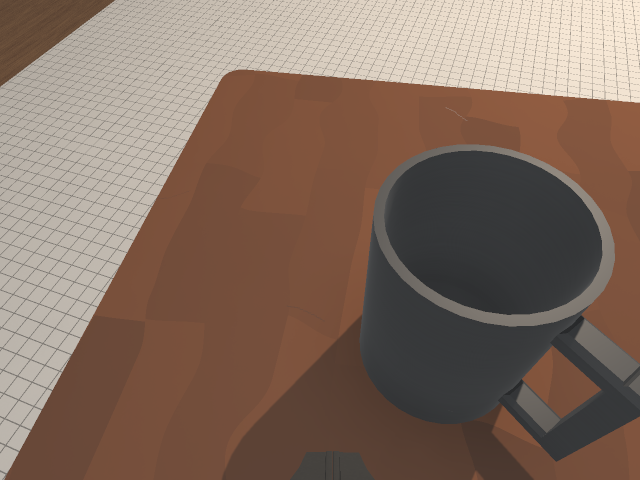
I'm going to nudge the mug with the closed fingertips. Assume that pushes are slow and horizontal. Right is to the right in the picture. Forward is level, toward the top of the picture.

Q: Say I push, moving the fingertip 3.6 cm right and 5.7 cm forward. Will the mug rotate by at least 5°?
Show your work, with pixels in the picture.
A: The push goes from (332, 472) to (425, 304).
In the picture, it goes mostly up.
The center of mass is at (465, 314). Projected to the push's height, it's at (475, 293).
The push's line passes left of the center of mass.
Pushing up, left of the center of mass, turns it clockwise.
Answer: Yes
